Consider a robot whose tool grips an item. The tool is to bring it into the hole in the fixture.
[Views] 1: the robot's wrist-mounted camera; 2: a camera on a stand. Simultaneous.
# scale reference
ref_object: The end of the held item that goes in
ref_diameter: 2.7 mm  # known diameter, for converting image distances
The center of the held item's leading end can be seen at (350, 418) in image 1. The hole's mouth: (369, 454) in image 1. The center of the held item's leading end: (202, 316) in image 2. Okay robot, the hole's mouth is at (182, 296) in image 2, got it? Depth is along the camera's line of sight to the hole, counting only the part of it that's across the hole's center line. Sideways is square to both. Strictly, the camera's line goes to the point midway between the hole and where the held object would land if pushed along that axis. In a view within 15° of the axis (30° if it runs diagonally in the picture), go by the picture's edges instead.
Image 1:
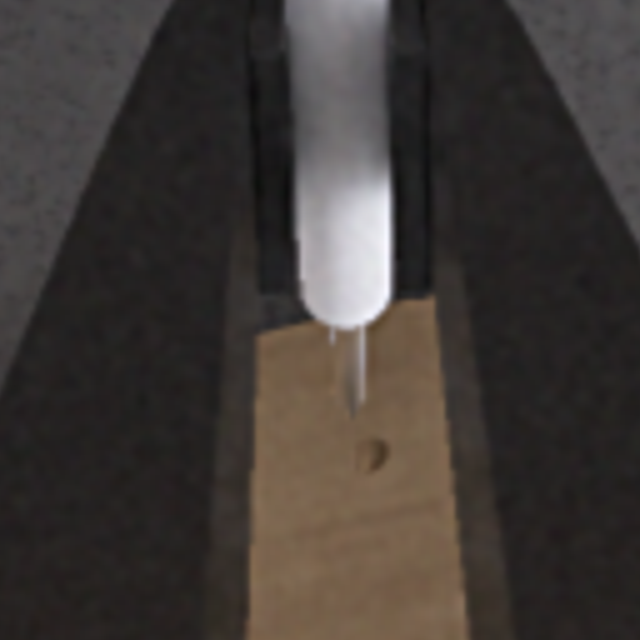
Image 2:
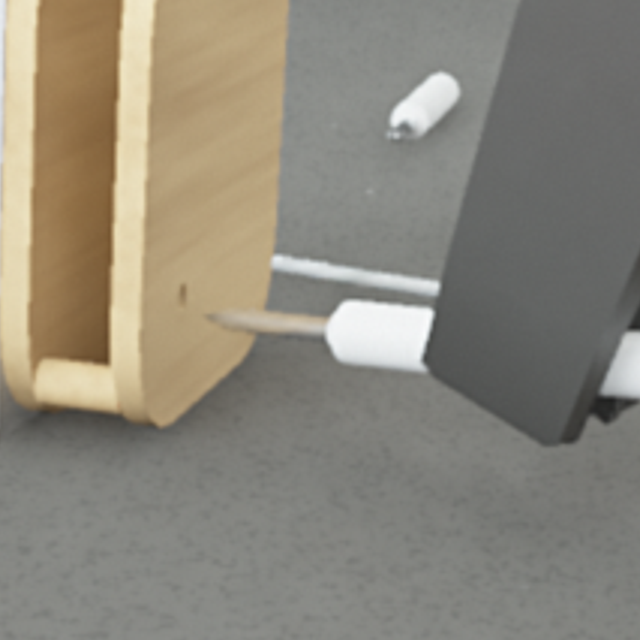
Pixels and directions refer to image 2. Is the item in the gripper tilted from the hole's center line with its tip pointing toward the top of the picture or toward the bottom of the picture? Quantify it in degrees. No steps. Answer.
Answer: down, 1°

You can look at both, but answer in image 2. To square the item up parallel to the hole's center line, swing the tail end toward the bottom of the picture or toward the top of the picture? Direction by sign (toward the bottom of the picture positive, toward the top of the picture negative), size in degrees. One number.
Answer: 1

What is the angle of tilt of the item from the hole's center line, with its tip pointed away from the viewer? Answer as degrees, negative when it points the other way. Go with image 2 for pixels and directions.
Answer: 19

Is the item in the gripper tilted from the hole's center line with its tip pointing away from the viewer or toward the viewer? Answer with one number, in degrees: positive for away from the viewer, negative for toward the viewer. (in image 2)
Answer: 19

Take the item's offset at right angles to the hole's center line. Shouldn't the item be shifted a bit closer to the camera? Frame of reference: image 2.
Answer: Yes

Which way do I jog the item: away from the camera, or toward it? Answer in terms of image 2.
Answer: toward

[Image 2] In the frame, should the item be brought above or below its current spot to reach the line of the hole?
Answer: Above

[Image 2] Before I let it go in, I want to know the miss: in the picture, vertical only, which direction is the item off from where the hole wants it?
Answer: Down
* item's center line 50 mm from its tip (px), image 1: (337, 33)
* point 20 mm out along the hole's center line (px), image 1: (284, 310)
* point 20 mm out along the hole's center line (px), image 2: (353, 318)
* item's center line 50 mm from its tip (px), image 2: (594, 360)
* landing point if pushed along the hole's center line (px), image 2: (183, 313)
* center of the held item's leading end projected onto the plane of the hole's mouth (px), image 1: (359, 433)
